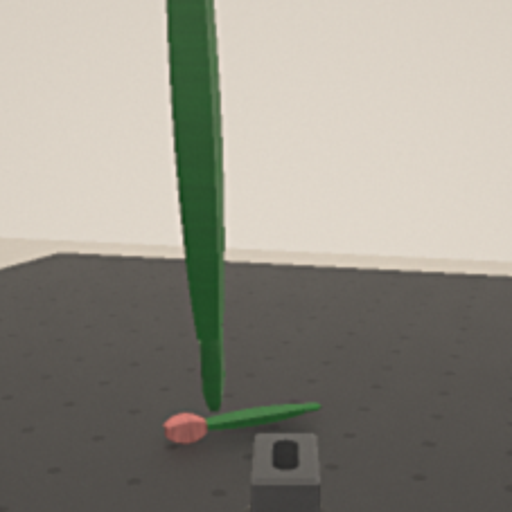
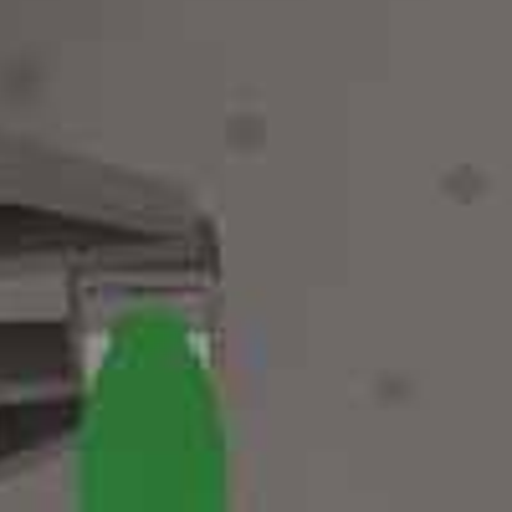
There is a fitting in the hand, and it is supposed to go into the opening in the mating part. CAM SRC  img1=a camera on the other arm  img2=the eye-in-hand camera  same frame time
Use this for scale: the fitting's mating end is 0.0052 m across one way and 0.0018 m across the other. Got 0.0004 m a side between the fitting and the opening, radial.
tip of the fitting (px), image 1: (215, 405)
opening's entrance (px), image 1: (285, 454)
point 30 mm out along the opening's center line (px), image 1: (285, 119)
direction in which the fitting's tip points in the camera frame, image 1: [0.02, 0.93, 0.36]
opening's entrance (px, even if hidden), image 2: (146, 372)
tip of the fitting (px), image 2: (149, 317)
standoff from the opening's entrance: 4.9 mm
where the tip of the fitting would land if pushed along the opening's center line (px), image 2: (148, 292)
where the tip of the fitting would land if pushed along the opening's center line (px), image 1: (216, 452)

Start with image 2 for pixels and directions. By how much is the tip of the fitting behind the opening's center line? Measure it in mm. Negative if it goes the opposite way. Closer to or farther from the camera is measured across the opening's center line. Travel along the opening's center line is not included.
-6.4

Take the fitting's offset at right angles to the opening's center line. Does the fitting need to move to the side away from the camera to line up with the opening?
Yes

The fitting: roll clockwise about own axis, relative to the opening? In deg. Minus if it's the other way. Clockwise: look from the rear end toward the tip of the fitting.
0.0

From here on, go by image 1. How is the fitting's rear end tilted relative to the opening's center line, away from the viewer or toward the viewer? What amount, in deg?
0.1 degrees away
